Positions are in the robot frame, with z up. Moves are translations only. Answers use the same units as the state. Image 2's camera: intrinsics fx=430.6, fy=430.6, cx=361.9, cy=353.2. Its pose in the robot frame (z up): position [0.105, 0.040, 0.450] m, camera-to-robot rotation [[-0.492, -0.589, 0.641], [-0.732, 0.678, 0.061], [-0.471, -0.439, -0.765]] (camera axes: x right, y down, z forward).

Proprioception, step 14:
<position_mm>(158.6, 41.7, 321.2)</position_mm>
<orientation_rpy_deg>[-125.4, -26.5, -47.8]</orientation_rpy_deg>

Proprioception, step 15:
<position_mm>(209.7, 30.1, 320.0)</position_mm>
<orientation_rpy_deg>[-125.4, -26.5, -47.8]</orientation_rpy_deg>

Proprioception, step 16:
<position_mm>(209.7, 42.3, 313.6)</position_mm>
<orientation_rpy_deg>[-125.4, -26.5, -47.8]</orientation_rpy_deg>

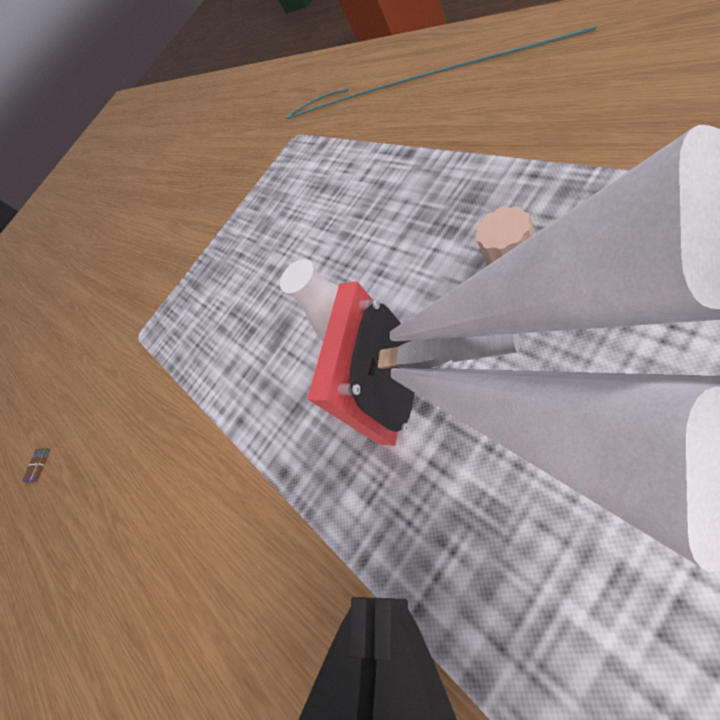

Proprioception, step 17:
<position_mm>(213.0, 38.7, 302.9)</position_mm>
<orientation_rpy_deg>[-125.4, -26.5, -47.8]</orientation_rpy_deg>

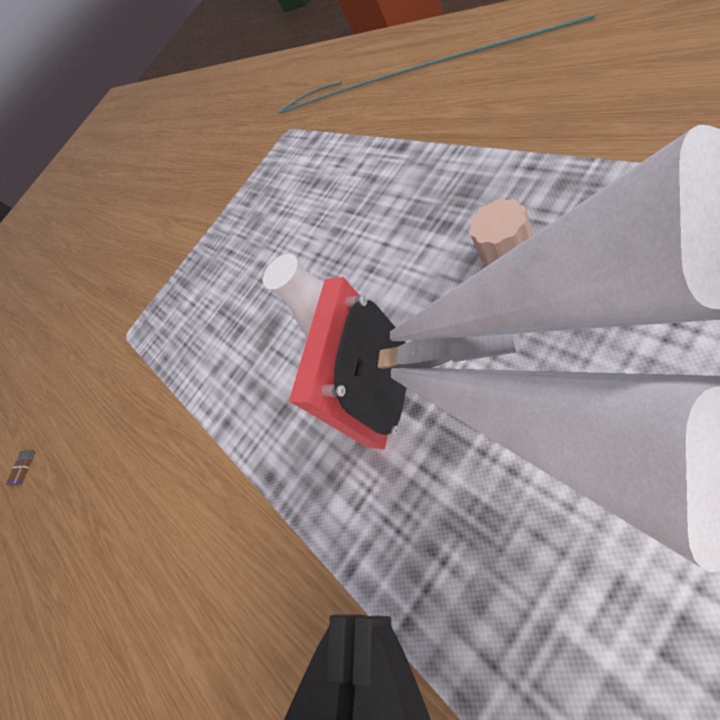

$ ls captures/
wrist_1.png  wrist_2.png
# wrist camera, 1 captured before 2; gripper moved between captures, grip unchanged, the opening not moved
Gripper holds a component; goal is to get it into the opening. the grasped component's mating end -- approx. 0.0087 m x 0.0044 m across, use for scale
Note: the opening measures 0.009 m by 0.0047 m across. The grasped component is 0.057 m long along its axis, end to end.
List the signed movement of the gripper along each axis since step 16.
(3.3, -3.6, -10.7)

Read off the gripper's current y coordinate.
38.7 mm
